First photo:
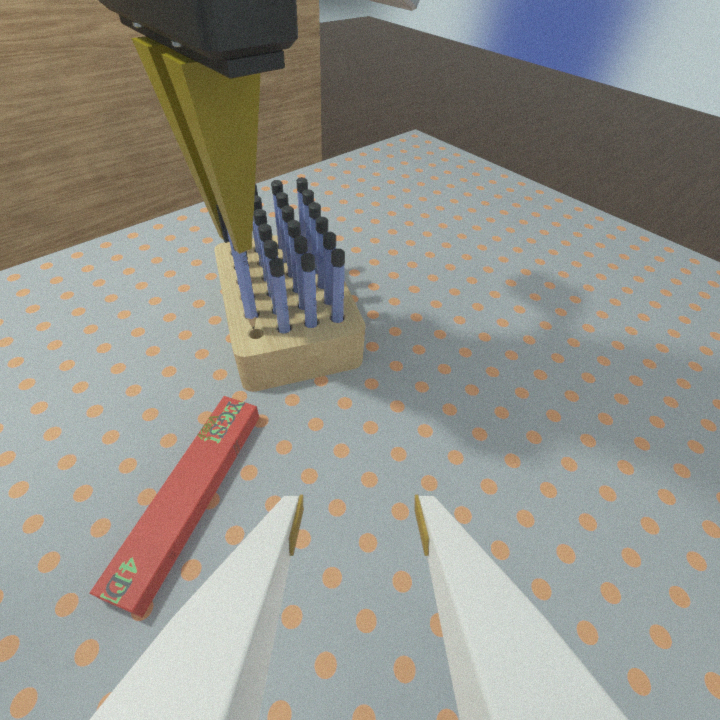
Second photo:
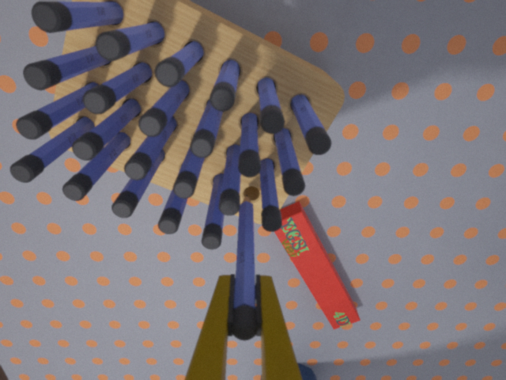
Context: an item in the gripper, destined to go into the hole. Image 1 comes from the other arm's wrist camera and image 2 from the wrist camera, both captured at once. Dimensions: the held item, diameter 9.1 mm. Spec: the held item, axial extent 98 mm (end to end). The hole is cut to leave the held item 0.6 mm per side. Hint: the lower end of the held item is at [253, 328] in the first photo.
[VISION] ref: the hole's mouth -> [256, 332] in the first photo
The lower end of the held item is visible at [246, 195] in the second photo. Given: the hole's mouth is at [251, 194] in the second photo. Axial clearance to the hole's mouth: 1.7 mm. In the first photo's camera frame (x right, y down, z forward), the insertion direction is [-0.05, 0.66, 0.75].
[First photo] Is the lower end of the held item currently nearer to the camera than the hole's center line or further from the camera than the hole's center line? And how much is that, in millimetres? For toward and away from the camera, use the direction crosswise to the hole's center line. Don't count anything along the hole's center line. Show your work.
The first photo: leading end at [253, 328], hole at [256, 332]
The second photo: leading end at [246, 195], hole at [251, 194]
Let g be the gap along the axis, d the offset away from the first photo's camera, and s the offset to the right in the first photo
s ≈ -1.1 mm
In the first photo it looks 3.1 mm out along the axis: 0.71 g + 0.71 d = 3.1
In the second photo it looks 0.6 mm out along the axis: 0.5 g - 0.4 d - 0.77 s = 0.6
Solving: g = 1.7 mm, d = 2.7 mm
=> Further, 2.7 mm
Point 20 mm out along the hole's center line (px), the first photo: [252, 312]
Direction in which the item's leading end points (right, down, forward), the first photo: [-0.05, 0.66, 0.75]
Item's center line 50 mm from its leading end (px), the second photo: [245, 247]
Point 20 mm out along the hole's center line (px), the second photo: [251, 212]
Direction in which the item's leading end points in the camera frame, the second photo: [-0.01, -0.48, 0.88]
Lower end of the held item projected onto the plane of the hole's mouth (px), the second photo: [246, 194]
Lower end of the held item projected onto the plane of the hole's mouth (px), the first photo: [254, 330]
